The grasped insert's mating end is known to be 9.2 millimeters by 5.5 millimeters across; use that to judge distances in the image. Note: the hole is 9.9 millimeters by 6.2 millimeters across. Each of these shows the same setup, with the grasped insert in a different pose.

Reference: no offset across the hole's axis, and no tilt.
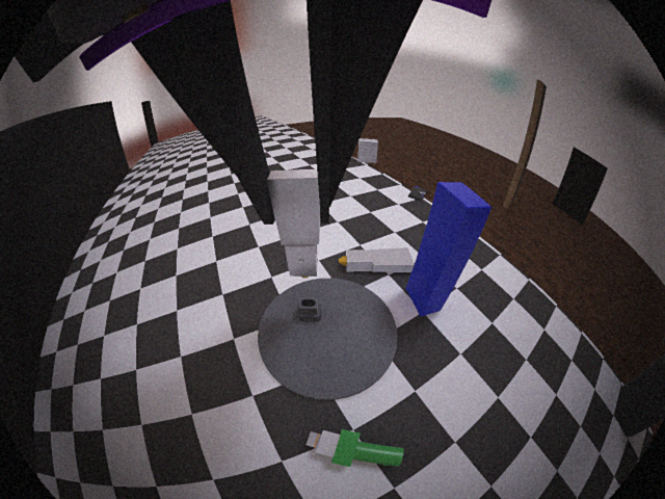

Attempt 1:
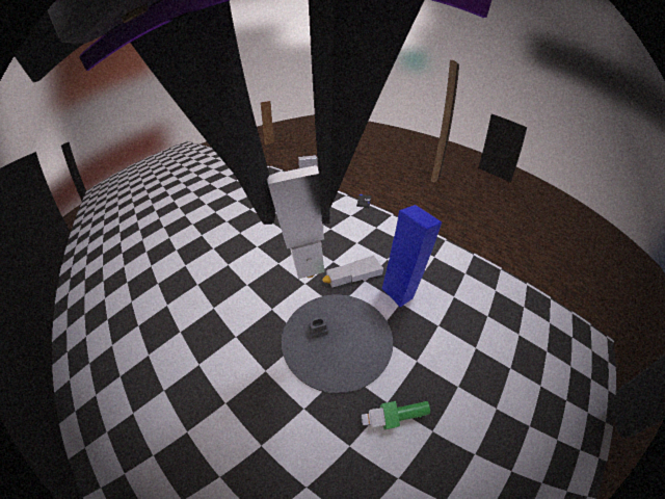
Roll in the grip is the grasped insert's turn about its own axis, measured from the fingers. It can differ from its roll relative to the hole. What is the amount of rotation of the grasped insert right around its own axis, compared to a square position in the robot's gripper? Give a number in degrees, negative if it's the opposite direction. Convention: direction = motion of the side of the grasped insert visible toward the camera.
18

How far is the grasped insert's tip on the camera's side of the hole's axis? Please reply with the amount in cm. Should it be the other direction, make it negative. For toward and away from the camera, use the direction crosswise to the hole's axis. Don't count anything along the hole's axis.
0.86

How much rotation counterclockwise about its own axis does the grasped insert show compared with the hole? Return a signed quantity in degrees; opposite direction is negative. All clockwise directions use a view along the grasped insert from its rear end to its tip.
-2

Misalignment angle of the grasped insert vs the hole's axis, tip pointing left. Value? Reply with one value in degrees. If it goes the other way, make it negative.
-3
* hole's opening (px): [317, 322]
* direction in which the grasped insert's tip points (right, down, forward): [0.06, 0.75, 0.66]
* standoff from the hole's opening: 6.88 cm
